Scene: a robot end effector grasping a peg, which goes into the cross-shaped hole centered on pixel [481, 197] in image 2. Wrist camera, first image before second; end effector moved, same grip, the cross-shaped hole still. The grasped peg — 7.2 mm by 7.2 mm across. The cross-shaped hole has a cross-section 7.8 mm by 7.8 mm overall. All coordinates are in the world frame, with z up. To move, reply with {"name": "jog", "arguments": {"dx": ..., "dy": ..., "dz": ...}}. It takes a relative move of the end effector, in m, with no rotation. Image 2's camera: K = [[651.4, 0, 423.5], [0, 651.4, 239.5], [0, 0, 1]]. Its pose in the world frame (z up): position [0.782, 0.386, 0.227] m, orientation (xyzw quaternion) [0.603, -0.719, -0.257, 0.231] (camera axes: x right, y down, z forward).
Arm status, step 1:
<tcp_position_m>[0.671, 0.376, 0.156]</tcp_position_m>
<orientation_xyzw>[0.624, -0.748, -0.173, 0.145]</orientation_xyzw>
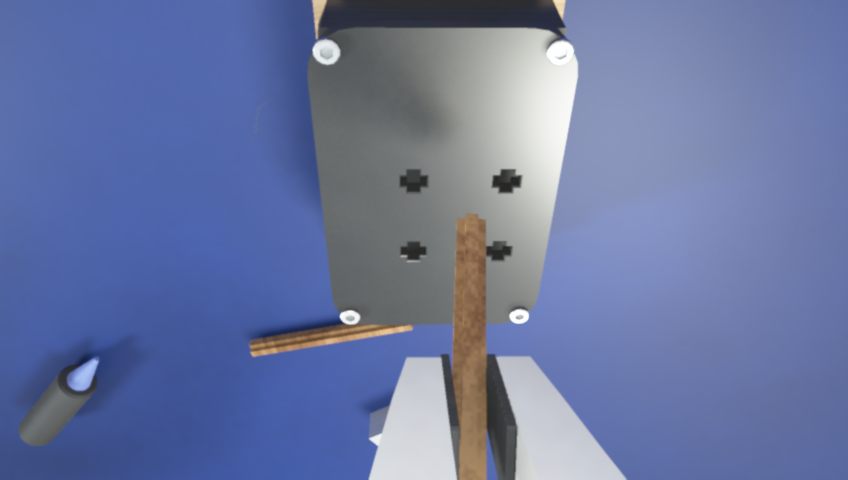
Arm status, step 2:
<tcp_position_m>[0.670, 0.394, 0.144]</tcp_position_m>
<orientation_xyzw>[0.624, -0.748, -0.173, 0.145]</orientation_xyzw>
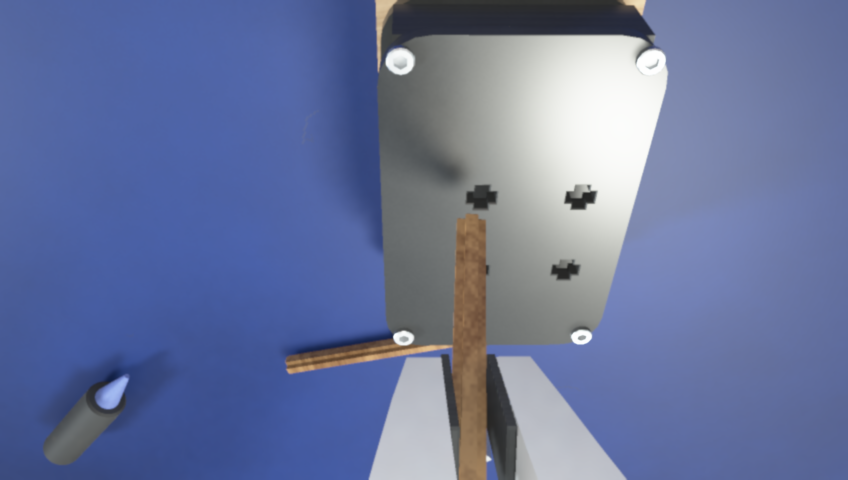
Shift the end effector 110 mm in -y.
{"name": "jog", "arguments": {"dx": 0.000, "dy": -0.110, "dz": 0.000}}

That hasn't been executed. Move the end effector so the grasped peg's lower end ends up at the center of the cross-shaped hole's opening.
{"name": "jog", "arguments": {"dx": -0.002, "dy": -0.003, "dz": -0.011}}
